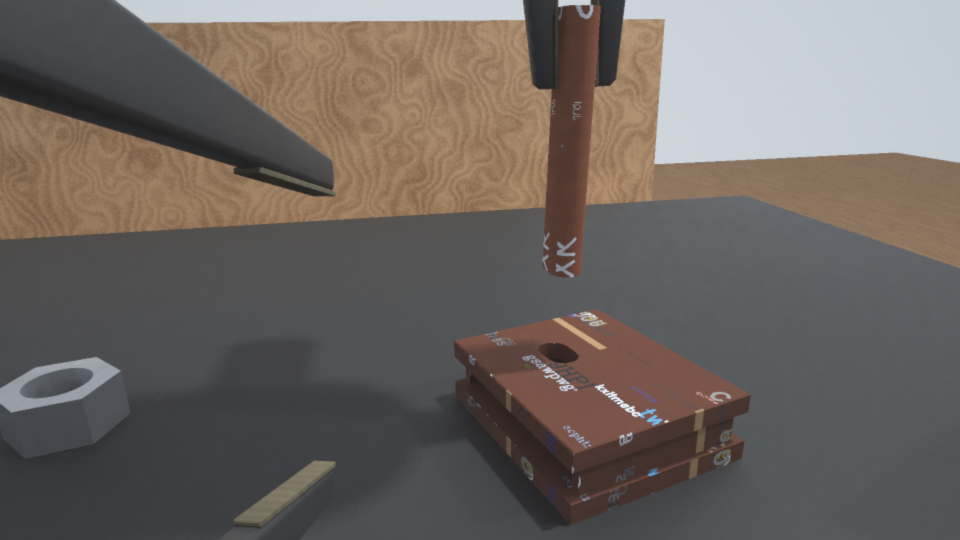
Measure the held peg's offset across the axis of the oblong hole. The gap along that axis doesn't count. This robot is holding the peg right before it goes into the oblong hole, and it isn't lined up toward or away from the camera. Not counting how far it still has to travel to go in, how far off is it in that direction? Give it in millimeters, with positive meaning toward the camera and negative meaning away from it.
+2.8 mm

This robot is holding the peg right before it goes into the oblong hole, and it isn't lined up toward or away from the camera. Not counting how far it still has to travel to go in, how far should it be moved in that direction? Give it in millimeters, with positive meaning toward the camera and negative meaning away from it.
-2.8 mm

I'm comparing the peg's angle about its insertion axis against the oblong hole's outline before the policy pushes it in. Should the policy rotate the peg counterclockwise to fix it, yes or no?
Yes.

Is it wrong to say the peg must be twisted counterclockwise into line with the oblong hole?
No

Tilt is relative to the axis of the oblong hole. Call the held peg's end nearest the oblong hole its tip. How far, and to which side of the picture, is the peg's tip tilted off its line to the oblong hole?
2° to the left
